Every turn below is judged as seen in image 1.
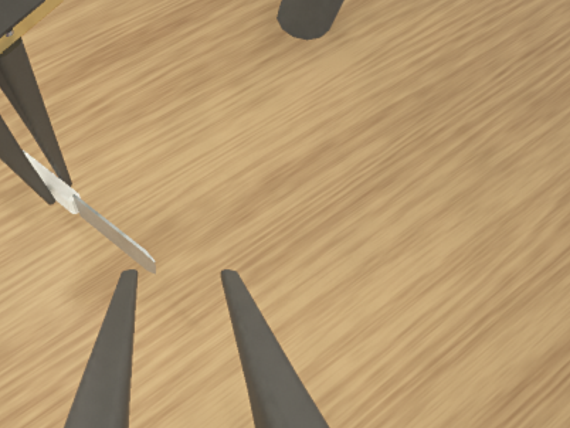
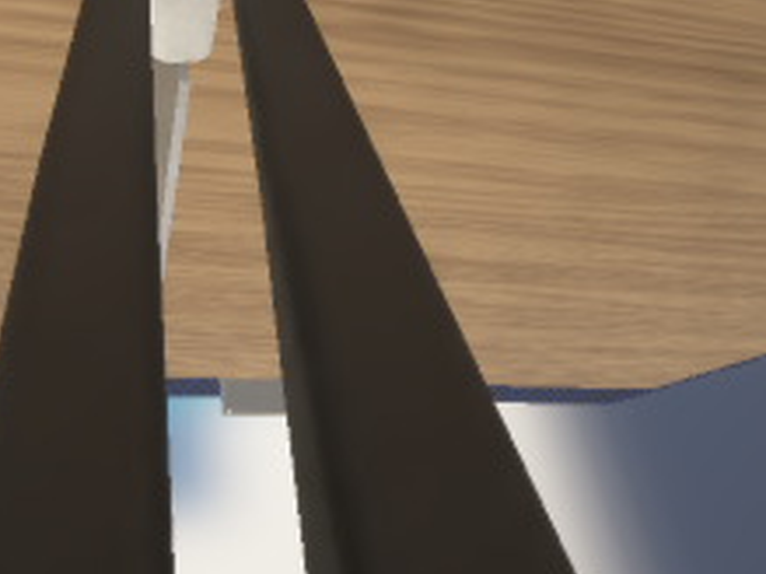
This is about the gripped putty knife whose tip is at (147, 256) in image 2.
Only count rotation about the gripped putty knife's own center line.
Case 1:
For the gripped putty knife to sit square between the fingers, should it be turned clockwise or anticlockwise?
anticlockwise
